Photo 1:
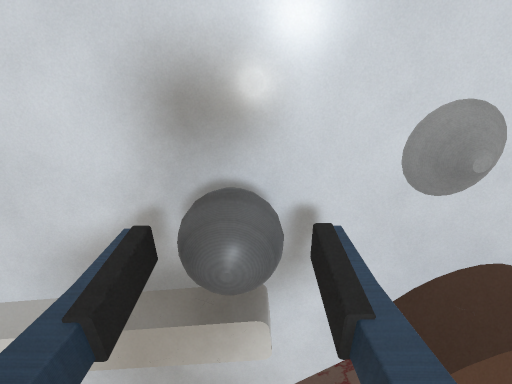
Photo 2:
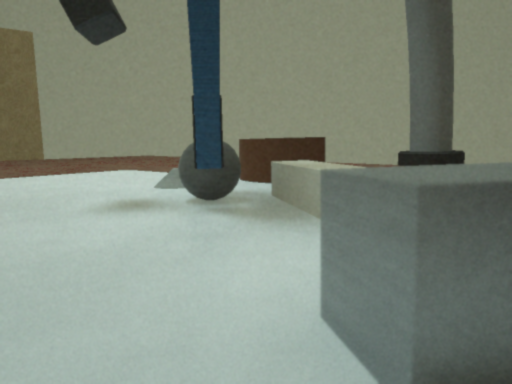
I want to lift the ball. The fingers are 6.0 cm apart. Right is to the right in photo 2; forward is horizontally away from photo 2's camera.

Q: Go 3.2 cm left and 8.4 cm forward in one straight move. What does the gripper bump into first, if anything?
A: The ball
